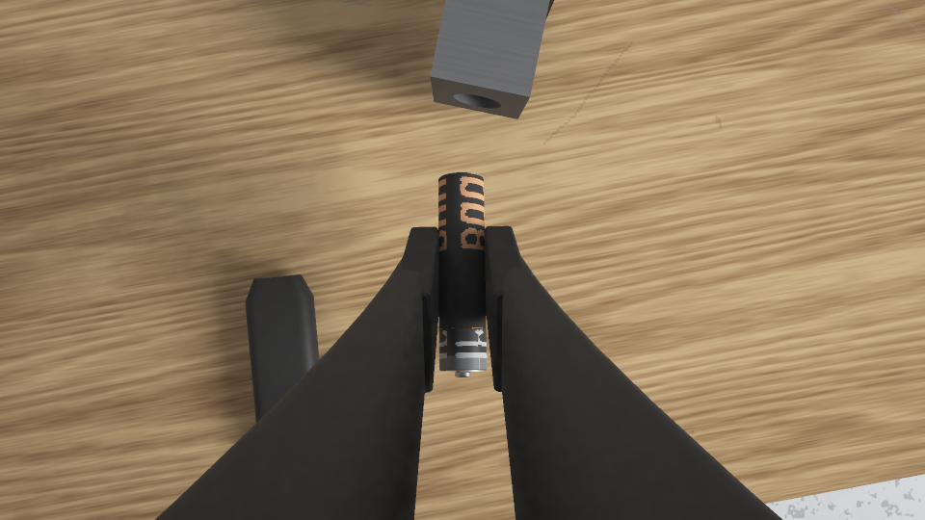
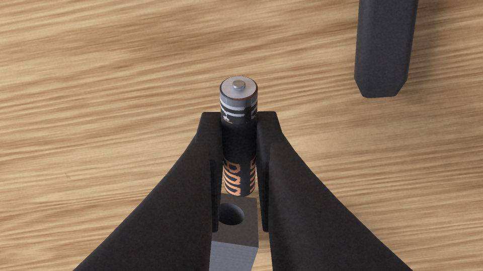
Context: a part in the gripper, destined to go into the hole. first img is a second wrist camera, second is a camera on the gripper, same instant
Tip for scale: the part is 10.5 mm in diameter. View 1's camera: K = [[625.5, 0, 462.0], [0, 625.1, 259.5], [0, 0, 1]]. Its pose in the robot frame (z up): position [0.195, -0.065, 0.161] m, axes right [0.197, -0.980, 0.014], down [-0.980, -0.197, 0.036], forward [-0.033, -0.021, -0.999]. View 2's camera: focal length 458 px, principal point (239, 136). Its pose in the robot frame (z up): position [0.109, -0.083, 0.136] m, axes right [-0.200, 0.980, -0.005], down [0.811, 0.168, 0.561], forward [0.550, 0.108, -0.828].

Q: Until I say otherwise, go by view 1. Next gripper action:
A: Swing the part's rear end 11.5° to the left and 12.5° further from the camera, pivoting on its tip. Shift the part 6.0 mm further from the camera. Then guide it straight in.
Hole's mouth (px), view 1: (477, 101)
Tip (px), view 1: (460, 178)
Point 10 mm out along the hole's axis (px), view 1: (469, 142)
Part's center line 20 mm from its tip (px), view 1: (461, 263)
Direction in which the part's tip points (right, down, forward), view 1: [-0.01, -0.98, 0.18]
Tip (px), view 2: (239, 185)
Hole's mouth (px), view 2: (229, 213)
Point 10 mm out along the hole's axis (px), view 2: (234, 194)
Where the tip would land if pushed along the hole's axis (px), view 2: (229, 225)
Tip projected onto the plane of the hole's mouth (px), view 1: (477, 95)
